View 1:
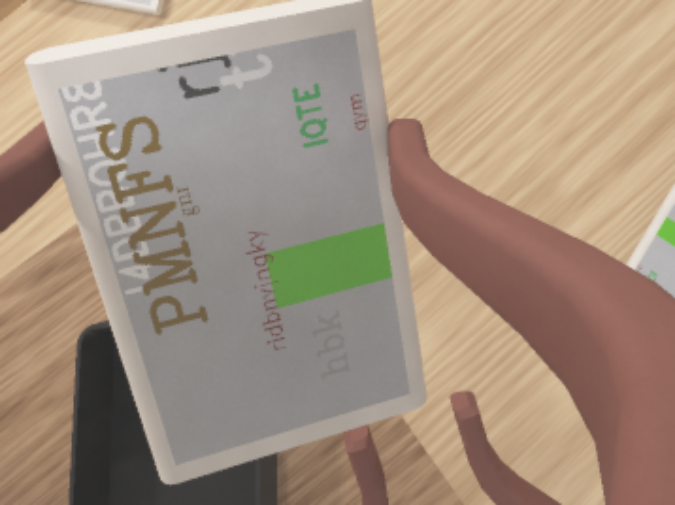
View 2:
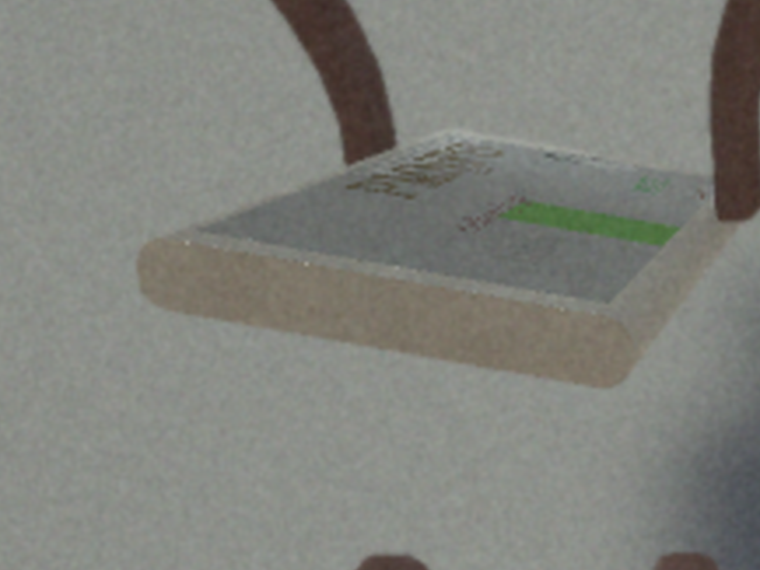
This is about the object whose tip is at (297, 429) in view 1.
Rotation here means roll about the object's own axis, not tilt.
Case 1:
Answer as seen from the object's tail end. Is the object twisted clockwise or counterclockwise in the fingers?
counterclockwise

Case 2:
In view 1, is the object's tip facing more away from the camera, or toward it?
away

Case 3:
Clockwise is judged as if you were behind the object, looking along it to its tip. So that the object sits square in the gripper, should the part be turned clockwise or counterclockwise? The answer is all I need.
clockwise
